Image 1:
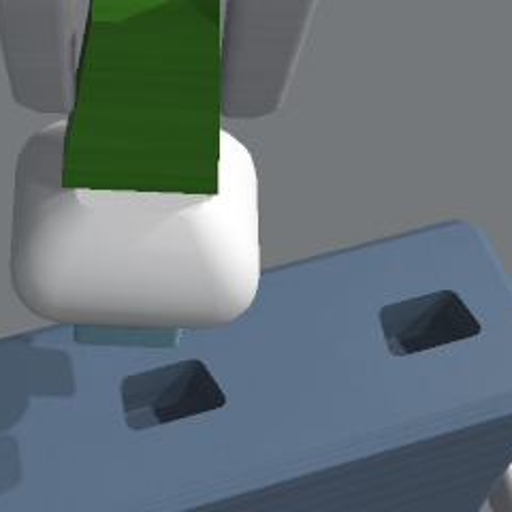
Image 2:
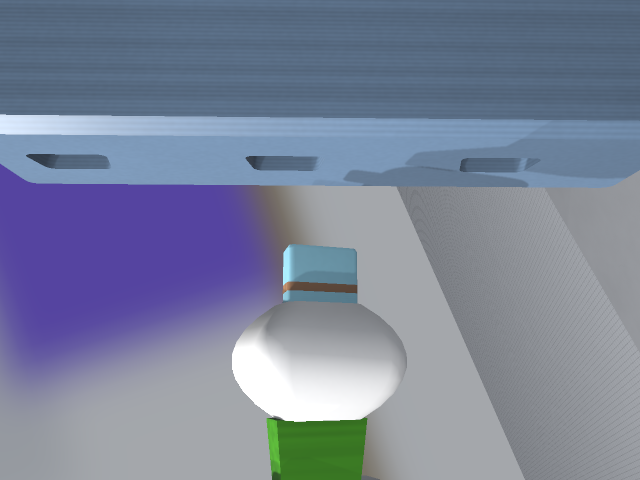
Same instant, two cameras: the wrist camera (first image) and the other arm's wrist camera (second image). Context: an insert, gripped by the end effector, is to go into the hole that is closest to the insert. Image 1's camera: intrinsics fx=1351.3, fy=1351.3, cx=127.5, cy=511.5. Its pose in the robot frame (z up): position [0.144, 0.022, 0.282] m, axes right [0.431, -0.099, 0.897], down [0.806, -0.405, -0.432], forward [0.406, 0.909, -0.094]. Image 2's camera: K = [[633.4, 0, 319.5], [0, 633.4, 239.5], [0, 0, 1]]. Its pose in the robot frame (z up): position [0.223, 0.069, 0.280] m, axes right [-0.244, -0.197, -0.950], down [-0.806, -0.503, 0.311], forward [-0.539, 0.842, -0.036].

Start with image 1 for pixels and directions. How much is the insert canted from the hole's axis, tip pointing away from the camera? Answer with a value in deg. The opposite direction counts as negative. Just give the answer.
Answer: 0
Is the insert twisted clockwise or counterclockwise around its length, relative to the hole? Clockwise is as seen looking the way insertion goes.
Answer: clockwise
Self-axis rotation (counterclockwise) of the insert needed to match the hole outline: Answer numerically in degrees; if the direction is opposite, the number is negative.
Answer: +20
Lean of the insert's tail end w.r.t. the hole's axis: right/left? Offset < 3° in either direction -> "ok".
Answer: ok
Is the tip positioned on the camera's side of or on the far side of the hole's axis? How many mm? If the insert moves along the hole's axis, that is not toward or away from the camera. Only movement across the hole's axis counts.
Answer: 0.3 mm to the far side
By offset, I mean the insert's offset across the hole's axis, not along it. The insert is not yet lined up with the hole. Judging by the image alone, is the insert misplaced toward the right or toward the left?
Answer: Toward the left
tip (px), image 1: [126, 322]
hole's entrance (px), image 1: [169, 393]
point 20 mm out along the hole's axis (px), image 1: [189, 268]
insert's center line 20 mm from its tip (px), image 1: [140, 173]
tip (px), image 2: [317, 249]
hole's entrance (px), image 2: [285, 163]
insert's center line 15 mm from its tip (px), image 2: [317, 370]
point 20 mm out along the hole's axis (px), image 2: [283, 322]
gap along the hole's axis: 10.6 mm
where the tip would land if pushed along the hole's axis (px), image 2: [317, 169]
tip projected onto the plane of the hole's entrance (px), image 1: [120, 384]
